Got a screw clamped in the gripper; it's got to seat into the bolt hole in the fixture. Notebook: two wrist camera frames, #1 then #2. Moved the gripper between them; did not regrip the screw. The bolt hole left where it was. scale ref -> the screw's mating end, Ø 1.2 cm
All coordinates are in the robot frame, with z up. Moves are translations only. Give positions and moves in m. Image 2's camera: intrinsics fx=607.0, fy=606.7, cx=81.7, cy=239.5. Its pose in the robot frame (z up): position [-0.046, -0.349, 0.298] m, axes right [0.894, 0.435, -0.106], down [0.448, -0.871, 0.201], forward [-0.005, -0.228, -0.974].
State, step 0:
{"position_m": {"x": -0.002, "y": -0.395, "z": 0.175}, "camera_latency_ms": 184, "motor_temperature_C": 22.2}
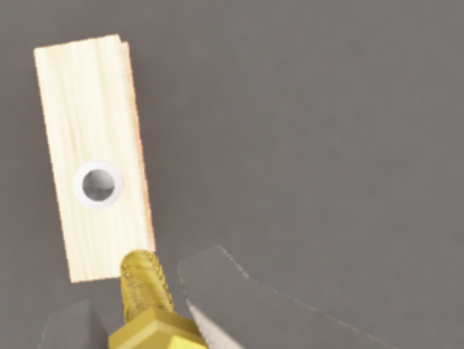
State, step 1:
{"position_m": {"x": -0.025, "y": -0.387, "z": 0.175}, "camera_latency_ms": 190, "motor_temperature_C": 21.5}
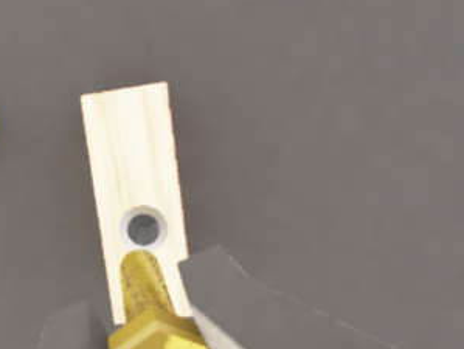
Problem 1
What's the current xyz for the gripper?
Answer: {"x": -0.025, "y": -0.387, "z": 0.175}

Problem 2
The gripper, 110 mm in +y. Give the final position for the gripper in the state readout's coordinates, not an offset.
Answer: {"x": -0.025, "y": -0.277, "z": 0.175}

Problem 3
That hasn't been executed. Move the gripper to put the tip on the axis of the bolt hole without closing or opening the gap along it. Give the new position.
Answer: {"x": -0.025, "y": -0.386, "z": 0.175}
